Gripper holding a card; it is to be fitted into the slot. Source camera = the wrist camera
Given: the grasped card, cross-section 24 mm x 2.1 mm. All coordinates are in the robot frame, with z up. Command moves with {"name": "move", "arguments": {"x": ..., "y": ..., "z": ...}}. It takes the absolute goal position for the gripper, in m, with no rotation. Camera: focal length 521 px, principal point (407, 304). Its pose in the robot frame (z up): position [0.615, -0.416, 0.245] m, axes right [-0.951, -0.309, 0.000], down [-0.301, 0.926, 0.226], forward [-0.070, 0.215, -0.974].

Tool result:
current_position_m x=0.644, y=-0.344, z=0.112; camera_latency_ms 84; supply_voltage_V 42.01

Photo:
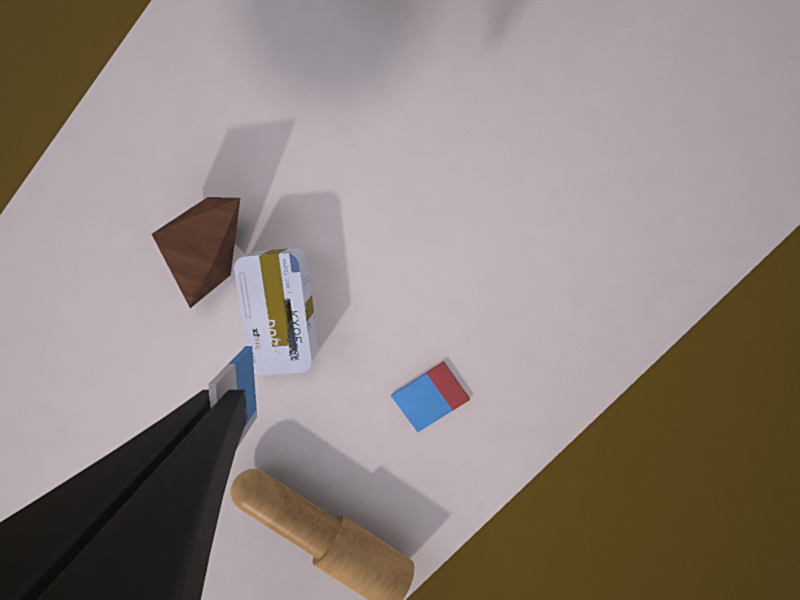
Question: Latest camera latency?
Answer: 84 ms

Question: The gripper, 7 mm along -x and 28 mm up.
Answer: {"name": "move", "arguments": {"x": 0.637, "y": -0.344, "z": 0.140}}
